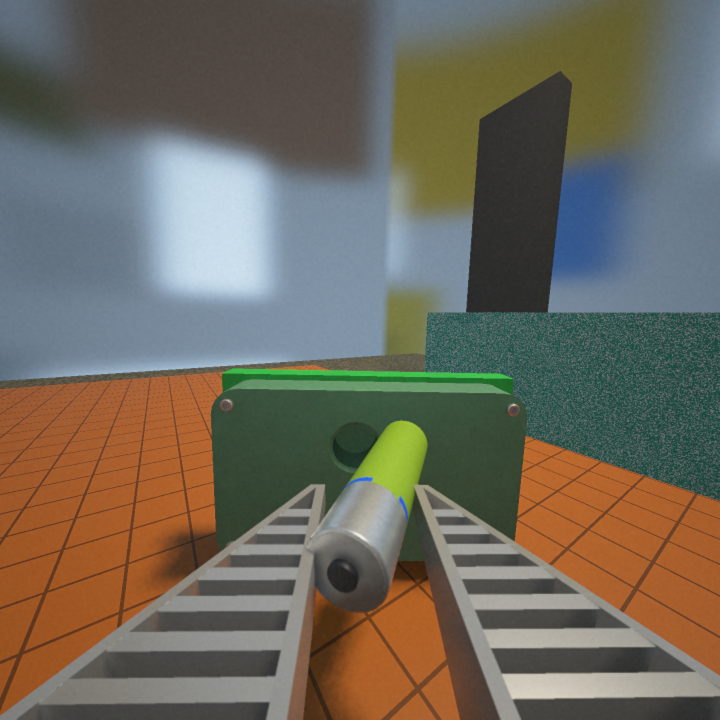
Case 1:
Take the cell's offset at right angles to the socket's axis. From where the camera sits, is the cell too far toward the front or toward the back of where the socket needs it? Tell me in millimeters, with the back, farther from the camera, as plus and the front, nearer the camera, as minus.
-2 mm
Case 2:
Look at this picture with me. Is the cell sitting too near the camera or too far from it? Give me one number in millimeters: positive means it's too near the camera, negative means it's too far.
+2 mm
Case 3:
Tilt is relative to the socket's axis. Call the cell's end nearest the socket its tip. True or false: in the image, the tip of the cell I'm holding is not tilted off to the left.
True
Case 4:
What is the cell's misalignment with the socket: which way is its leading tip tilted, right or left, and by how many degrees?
Right, 20 degrees
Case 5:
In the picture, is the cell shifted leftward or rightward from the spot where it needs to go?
It's shifted rightward.
